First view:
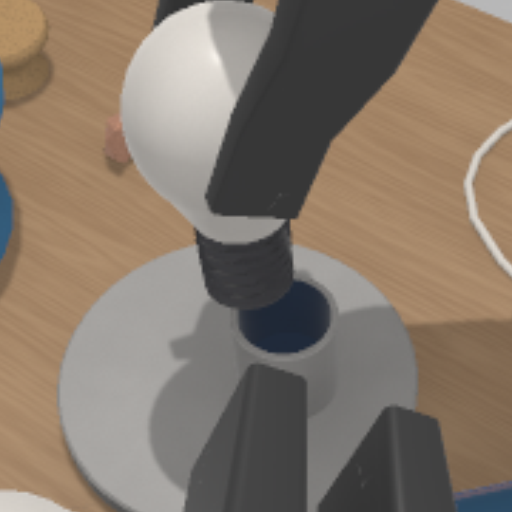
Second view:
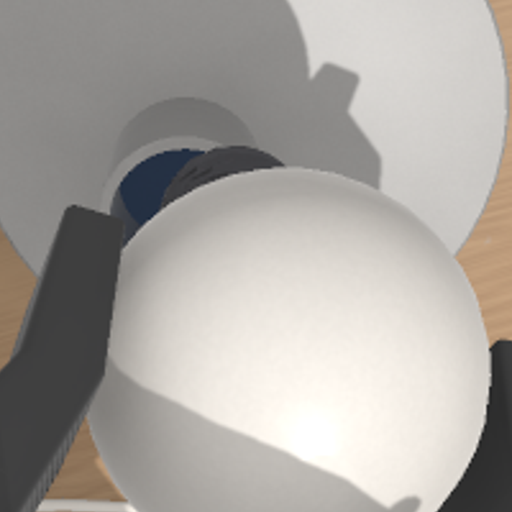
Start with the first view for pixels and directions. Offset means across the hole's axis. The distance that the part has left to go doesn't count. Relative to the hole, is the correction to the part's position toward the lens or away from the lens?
Toward the lens

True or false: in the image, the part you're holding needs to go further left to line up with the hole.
False

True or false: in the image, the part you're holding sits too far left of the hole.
True

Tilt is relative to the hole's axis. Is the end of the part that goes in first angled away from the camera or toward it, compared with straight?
toward

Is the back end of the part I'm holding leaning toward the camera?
No.

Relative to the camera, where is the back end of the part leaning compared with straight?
Away from the camera
